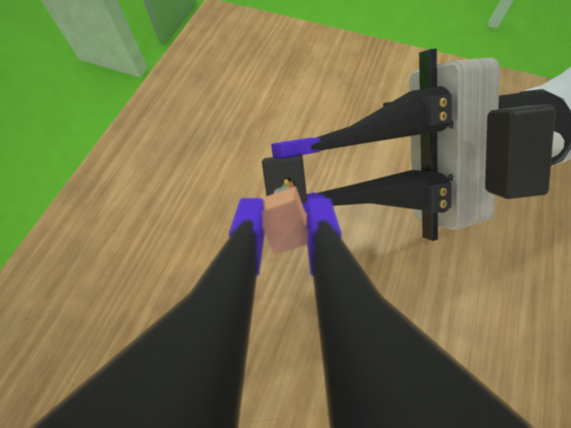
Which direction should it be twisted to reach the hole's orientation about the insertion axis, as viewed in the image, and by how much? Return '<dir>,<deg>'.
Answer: clockwise,13
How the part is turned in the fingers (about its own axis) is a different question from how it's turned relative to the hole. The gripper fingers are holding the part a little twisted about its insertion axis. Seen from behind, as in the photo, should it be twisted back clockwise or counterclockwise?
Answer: Clockwise
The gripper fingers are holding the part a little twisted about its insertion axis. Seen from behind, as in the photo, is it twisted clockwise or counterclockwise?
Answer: Counterclockwise
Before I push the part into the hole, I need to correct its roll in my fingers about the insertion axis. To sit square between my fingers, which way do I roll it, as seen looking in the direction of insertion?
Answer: Clockwise
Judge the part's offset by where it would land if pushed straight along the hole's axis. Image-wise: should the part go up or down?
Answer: Down
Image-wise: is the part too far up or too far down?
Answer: Too far up
